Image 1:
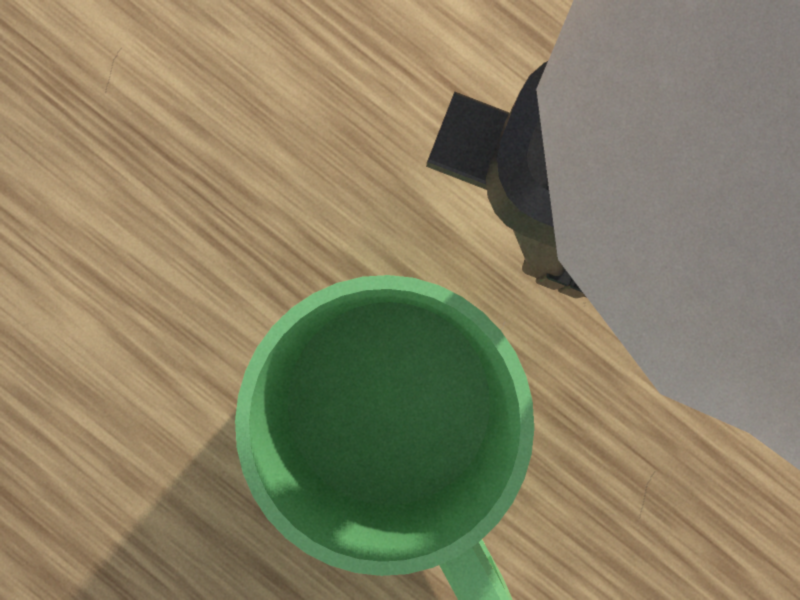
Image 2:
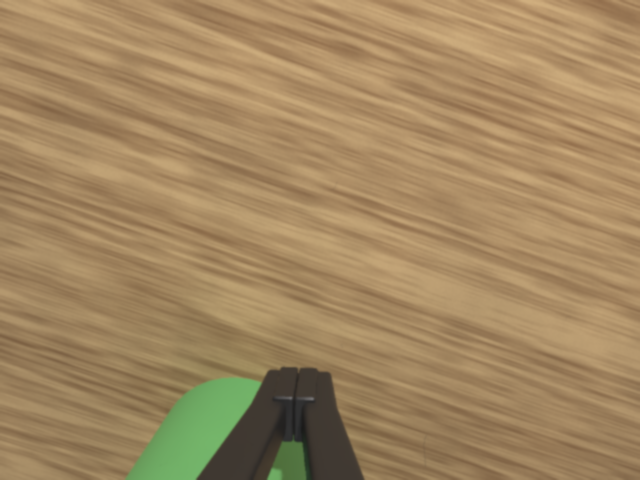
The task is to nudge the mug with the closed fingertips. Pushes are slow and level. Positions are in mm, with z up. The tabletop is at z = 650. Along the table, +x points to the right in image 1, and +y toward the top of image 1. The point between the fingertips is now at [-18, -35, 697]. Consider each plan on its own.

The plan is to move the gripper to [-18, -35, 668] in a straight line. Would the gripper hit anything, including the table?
No.

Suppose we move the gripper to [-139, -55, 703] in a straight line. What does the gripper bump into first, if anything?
The mug

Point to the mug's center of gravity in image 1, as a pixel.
[397, 428]

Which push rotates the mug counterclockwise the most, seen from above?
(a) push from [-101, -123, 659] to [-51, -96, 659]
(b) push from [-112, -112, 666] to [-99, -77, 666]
(a)

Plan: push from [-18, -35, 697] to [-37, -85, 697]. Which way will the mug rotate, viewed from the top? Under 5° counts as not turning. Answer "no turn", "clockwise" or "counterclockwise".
clockwise

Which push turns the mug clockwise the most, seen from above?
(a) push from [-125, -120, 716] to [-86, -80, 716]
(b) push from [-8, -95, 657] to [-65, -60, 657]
(a)

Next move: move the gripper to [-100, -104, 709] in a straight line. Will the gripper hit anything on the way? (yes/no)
yes
